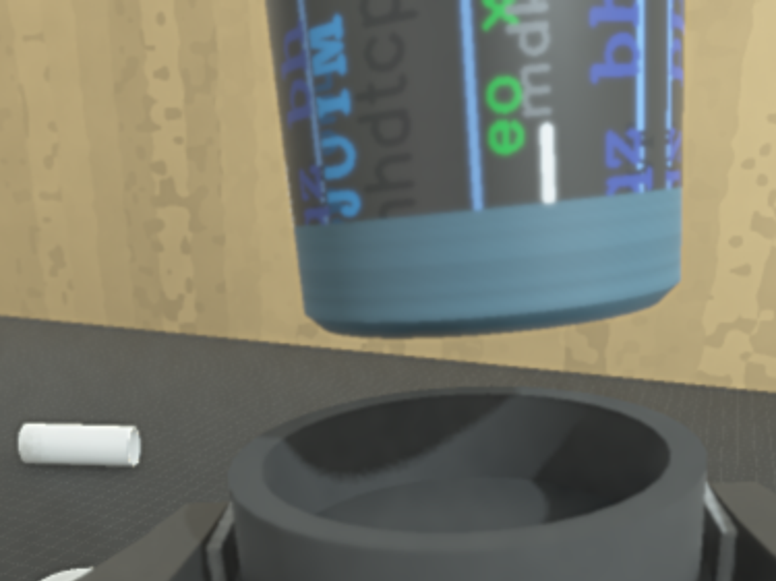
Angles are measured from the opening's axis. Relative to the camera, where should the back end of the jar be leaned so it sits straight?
Toward the camera
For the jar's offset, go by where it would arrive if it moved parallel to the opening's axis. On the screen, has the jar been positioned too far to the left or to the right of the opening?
It has been positioned too far to the right.
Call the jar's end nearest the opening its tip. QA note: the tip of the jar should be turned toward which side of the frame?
Left
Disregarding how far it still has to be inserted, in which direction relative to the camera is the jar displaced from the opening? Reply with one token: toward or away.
away
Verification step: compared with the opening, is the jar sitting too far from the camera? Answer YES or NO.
YES
